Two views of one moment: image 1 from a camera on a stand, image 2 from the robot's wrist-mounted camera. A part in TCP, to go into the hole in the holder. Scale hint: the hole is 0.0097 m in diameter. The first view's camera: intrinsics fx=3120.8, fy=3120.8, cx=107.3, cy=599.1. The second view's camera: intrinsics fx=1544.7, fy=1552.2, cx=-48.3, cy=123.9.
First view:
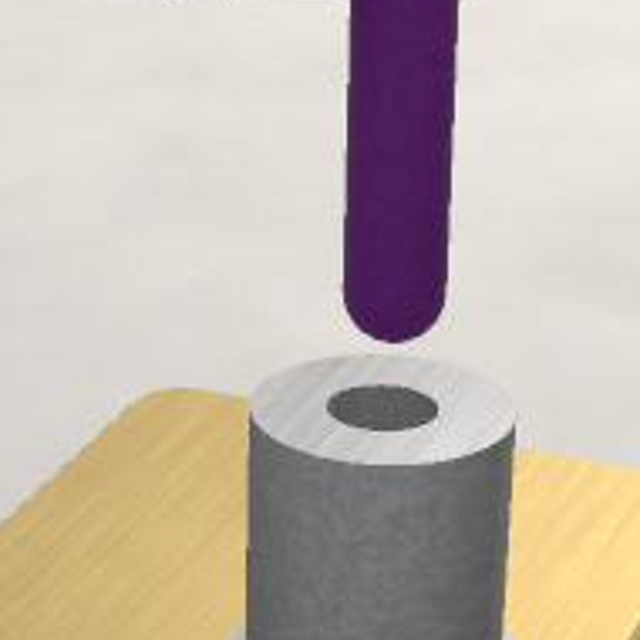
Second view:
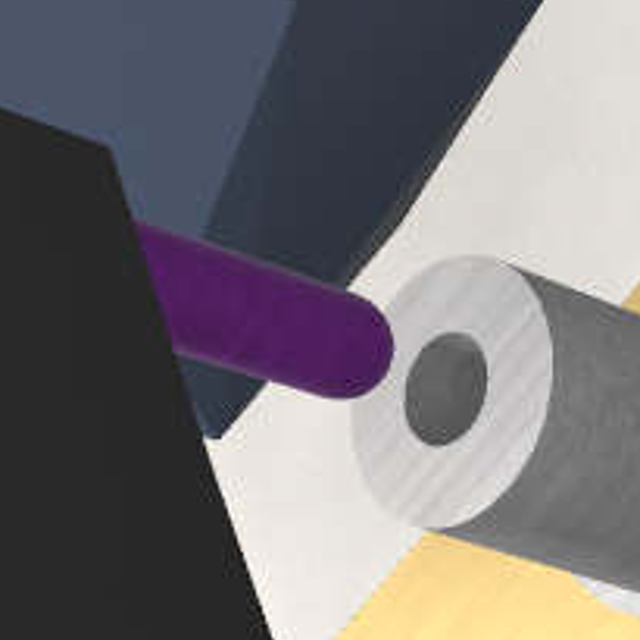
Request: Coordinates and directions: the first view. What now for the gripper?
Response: Move the part 0.6 mm left and 0.5 mm away from the camera. Then push it straight in.
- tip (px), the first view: (393, 338)
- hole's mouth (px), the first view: (382, 407)
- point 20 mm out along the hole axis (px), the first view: (391, 189)
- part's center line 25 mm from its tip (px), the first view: (402, 55)
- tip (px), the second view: (379, 358)
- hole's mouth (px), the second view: (444, 388)
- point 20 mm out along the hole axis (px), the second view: (250, 322)
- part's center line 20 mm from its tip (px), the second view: (177, 292)
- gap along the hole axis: 6.8 mm
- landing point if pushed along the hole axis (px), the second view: (442, 379)
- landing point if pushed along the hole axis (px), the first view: (390, 410)
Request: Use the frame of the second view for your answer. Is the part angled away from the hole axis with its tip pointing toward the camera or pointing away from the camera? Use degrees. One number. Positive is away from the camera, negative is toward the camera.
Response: 0
